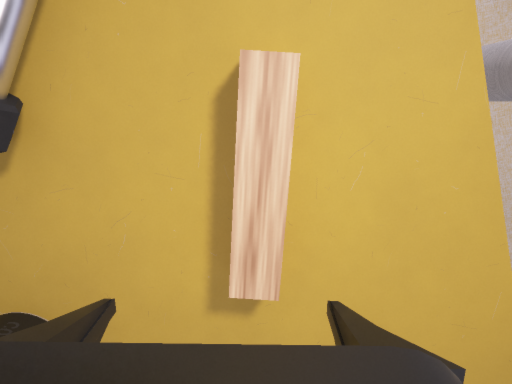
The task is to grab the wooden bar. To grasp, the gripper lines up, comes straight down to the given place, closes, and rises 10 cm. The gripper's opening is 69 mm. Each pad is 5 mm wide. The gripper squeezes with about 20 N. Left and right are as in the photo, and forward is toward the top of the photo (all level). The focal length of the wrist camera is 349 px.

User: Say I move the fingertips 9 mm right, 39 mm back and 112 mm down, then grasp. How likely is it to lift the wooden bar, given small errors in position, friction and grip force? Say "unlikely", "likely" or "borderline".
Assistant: likely

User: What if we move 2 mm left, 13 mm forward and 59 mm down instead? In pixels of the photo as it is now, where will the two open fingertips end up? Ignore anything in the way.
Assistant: [158, 212] and [301, 213]

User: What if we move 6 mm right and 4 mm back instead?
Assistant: [135, 316] and [345, 318]

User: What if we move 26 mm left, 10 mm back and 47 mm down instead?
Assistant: [104, 266] and [252, 267]

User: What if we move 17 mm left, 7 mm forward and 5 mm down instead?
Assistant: [70, 279] and [275, 281]

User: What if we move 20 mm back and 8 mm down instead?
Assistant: [130, 340] and [320, 342]

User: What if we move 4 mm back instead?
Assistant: [117, 316] and [326, 318]

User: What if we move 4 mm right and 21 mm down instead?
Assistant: [147, 274] and [326, 275]
